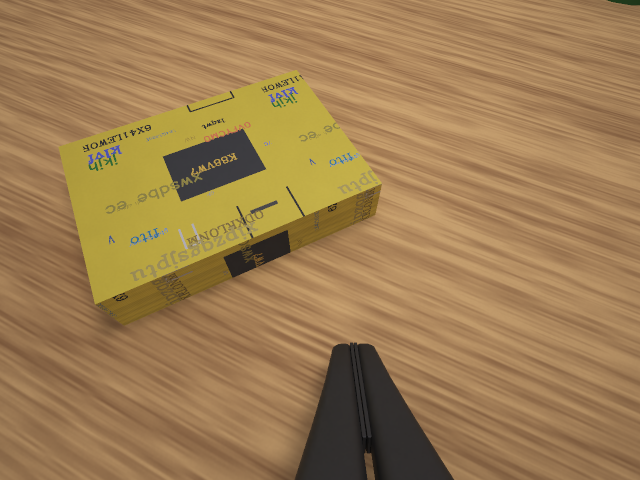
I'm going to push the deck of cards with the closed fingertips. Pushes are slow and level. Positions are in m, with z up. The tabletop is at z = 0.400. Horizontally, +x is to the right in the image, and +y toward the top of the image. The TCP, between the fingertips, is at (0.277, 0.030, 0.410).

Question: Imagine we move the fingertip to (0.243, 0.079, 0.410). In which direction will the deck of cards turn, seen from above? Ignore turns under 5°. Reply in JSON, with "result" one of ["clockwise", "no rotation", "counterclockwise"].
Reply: {"result": "no rotation"}

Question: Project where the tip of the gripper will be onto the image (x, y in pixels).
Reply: (249, 211)

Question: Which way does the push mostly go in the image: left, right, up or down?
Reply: up

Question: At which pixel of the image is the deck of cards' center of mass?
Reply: (221, 181)

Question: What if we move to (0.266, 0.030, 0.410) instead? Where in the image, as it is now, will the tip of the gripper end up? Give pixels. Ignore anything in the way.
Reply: (314, 349)
